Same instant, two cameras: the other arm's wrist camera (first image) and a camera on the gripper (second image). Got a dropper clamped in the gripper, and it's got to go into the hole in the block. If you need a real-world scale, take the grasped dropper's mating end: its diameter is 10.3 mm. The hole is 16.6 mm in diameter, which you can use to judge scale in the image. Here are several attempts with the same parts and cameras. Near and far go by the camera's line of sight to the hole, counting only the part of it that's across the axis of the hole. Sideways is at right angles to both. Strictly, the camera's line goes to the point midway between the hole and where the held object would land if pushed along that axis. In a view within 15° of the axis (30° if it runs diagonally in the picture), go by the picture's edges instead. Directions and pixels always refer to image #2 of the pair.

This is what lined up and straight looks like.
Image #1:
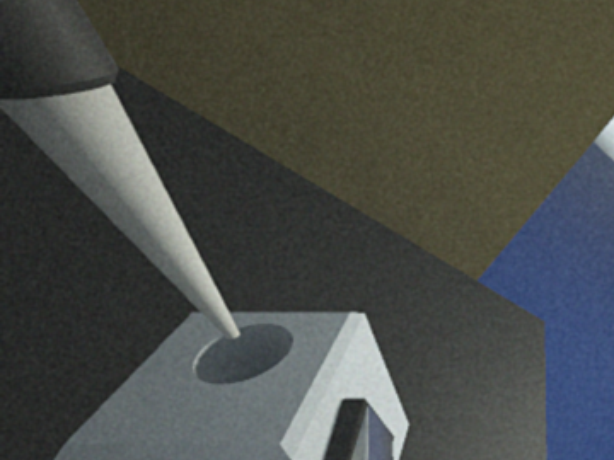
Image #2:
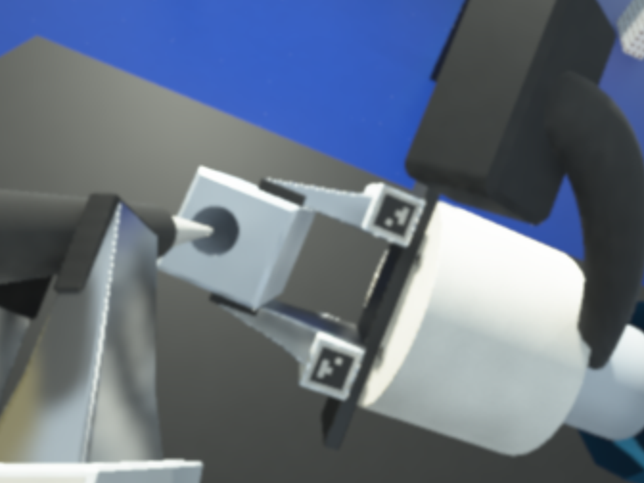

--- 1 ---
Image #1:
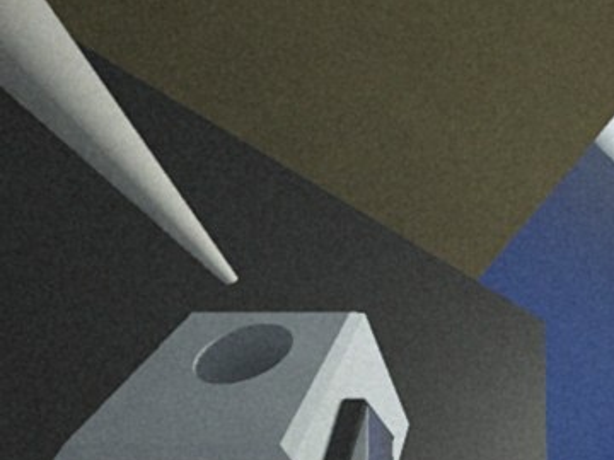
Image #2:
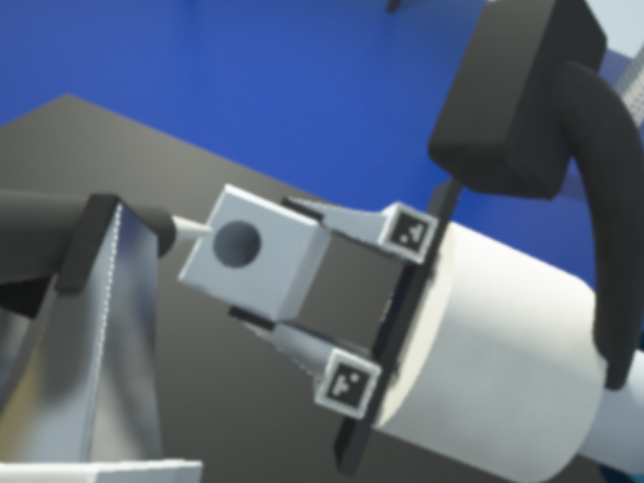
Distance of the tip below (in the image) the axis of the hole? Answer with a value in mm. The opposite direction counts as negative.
-0.7
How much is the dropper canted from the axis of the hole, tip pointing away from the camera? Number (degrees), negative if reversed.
3
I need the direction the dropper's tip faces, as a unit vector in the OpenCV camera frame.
[-0.02, 0.09, 1.00]

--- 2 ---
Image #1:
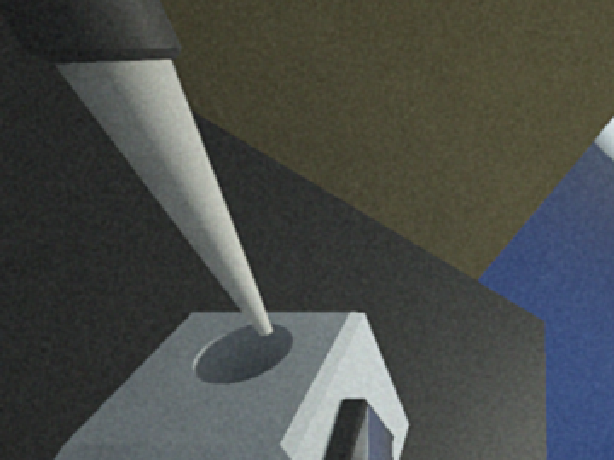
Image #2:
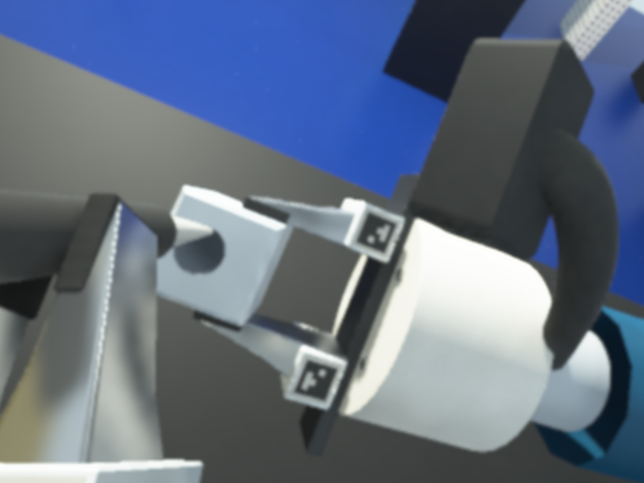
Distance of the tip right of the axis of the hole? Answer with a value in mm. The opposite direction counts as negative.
4.5
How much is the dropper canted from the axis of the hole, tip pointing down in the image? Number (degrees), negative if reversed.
1
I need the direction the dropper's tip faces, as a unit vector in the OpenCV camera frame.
[-0.02, 0.09, 1.00]

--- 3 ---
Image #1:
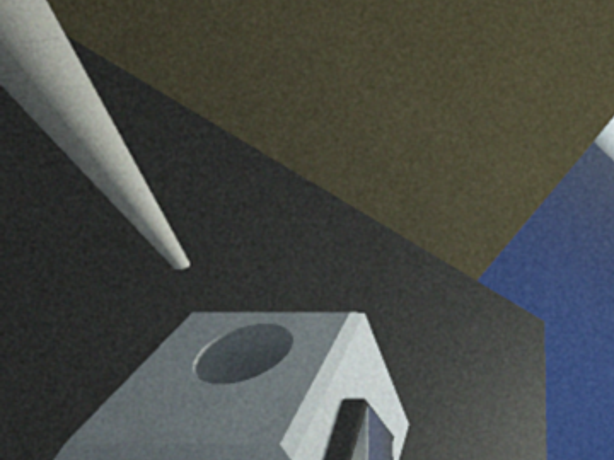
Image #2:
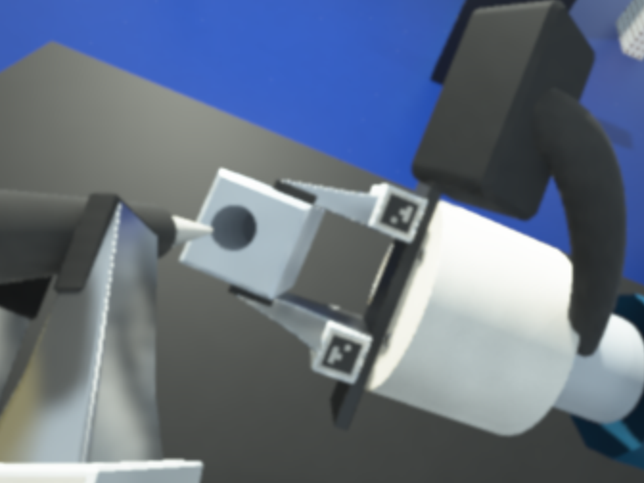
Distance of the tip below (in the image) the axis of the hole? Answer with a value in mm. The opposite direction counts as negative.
0.9
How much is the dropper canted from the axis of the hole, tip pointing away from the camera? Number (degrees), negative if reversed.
0
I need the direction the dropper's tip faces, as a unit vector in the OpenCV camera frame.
[-0.02, 0.08, 1.00]
